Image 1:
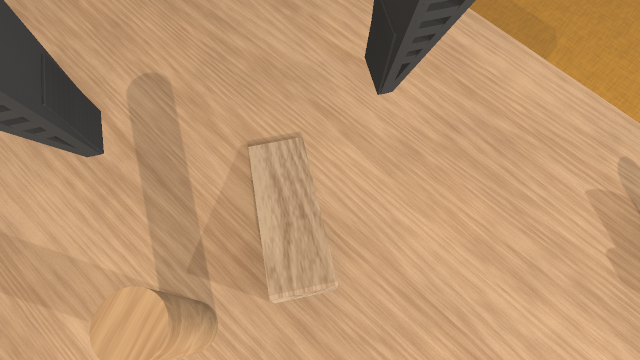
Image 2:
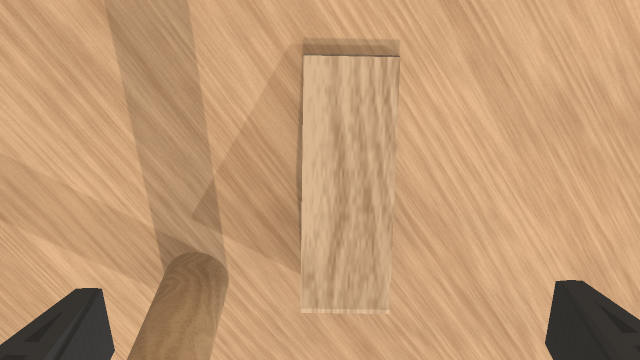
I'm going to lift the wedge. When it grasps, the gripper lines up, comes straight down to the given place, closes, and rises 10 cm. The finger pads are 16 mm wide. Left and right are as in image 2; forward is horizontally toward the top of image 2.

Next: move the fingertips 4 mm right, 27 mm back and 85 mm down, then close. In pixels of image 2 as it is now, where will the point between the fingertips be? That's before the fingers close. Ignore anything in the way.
[337, 231]

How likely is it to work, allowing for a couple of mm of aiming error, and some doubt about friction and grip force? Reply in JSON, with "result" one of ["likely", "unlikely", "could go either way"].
{"result": "could go either way"}
